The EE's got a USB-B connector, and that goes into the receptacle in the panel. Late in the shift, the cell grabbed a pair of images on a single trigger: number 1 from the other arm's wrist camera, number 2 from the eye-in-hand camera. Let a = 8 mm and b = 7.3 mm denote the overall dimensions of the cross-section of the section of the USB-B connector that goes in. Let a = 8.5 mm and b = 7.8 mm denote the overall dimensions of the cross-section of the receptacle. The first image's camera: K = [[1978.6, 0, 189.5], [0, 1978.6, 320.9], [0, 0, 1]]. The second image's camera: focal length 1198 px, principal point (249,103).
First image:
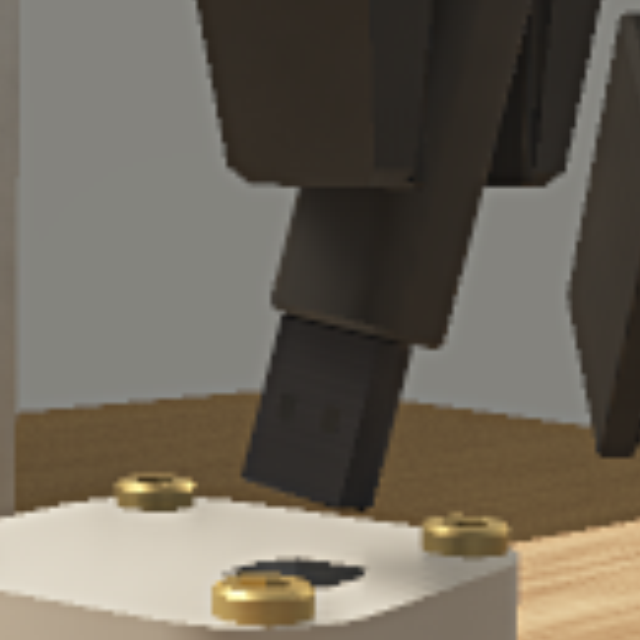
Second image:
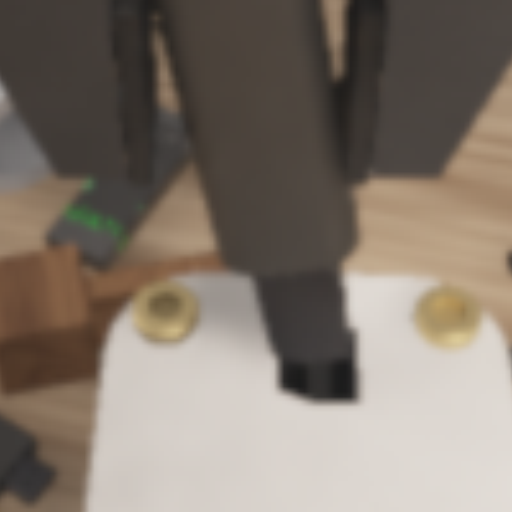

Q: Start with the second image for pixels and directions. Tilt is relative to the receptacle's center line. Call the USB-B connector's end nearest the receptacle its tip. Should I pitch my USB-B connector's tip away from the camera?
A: Yes.
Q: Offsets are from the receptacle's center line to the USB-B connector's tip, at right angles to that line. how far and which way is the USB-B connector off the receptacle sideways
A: 1 mm left
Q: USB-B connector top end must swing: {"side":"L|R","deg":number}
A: {"side":"R","deg":11.0}
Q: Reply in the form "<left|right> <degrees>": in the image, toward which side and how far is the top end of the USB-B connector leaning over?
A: left 11.0
